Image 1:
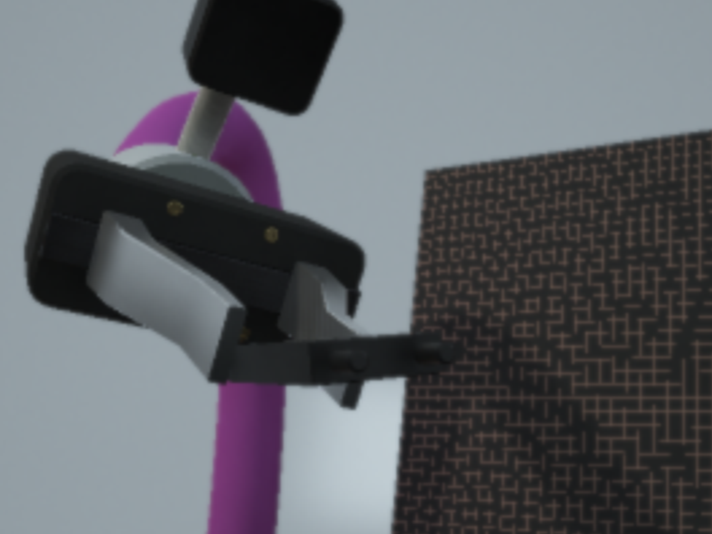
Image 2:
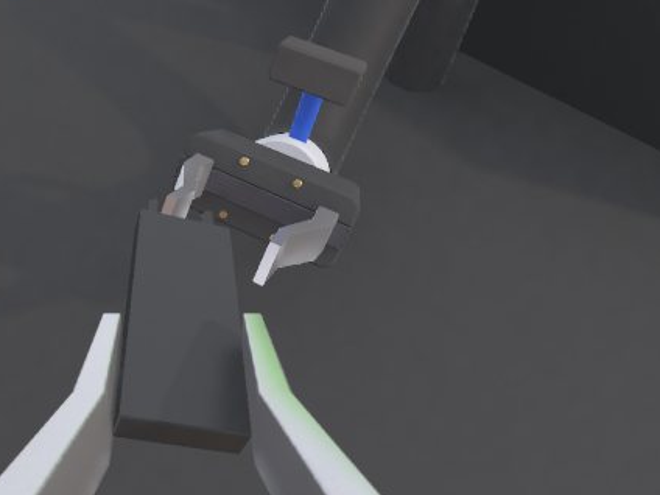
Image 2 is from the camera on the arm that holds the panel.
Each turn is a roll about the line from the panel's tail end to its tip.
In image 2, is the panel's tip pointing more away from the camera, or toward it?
Away

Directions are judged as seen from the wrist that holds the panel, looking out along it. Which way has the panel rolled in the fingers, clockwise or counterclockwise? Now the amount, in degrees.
Clockwise, 16°

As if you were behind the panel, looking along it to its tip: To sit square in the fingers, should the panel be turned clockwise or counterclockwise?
Counterclockwise

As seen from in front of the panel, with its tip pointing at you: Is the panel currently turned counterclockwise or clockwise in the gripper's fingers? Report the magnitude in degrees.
Counterclockwise, 16°
